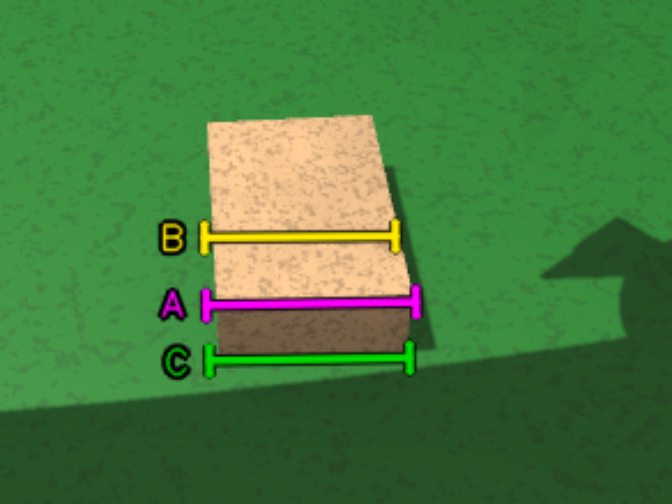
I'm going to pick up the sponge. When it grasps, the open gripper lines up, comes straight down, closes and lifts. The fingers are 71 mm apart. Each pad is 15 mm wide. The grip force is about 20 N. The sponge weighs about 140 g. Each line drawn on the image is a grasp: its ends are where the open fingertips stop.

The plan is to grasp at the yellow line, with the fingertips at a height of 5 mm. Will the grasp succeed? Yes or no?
Yes
